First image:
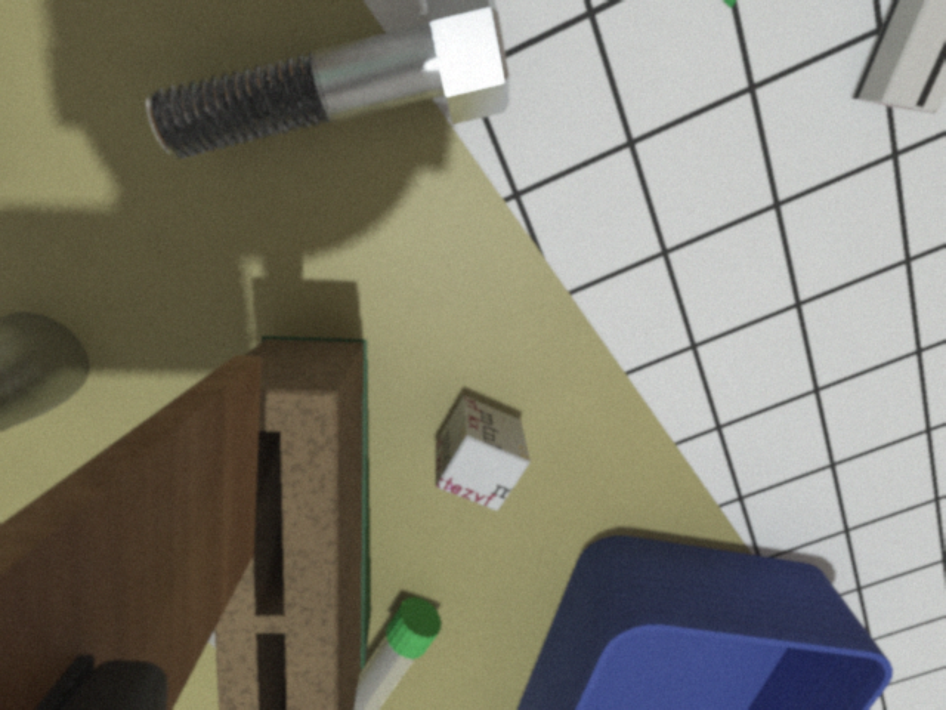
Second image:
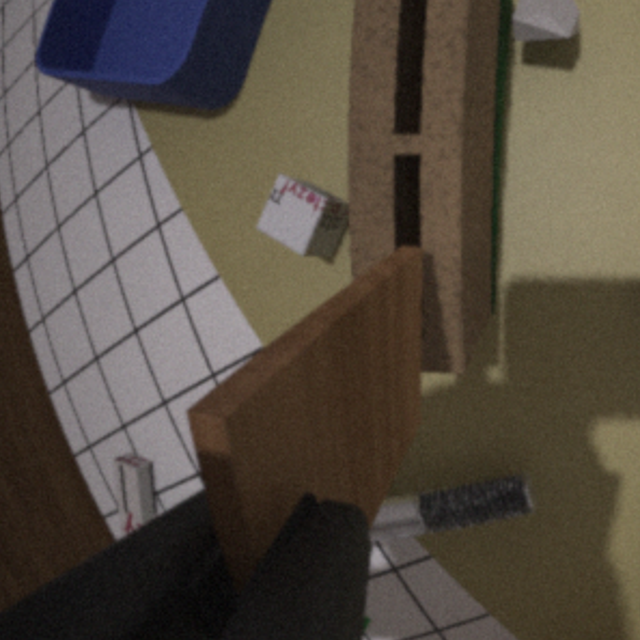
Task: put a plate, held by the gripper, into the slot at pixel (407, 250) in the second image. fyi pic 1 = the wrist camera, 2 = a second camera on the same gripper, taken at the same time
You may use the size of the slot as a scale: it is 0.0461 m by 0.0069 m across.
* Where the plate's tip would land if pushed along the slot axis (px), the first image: [255, 445]
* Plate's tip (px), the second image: [411, 337]

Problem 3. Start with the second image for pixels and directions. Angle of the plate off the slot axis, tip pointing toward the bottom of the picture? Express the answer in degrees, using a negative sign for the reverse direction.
0
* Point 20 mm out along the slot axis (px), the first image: [240, 577]
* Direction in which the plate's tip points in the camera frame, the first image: [-0.06, -0.23, 0.97]
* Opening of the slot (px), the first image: [267, 526]
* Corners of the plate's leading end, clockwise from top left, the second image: [402, 245], [423, 247], [422, 420], [403, 417]

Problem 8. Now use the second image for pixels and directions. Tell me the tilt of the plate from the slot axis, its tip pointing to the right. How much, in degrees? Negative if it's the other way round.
0

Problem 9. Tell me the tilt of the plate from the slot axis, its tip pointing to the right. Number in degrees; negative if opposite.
0
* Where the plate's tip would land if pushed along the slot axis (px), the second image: [419, 327]
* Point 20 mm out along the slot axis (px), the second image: [381, 270]
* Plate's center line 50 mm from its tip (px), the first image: [129, 609]
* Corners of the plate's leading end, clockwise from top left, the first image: [236, 354], [261, 356], [253, 555], [230, 553]

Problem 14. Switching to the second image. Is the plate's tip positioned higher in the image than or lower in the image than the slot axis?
Lower

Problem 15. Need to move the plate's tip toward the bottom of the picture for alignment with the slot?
No

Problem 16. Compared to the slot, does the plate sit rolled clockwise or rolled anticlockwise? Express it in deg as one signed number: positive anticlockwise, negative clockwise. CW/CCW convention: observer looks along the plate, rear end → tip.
-4

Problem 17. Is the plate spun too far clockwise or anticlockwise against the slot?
clockwise
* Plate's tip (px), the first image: [245, 458]
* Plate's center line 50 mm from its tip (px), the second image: [332, 447]

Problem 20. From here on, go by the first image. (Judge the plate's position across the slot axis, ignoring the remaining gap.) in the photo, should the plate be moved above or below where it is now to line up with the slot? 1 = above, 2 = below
2
